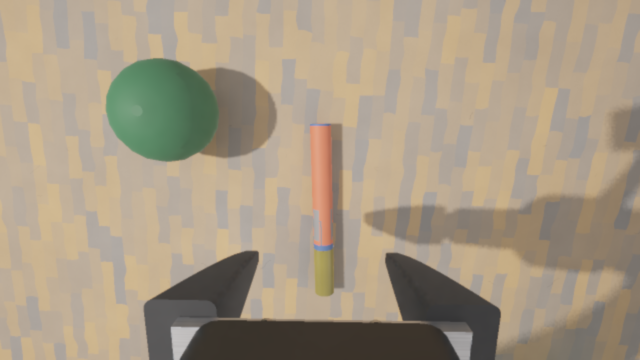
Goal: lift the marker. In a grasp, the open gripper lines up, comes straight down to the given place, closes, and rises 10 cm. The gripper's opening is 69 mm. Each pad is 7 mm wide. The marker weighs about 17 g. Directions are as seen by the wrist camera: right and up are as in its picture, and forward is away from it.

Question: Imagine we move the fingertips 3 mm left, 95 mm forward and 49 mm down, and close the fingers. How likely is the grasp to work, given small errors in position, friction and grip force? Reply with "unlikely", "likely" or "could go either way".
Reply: likely

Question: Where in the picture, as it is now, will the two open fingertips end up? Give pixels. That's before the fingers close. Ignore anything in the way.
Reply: [276, 286] and [357, 288]
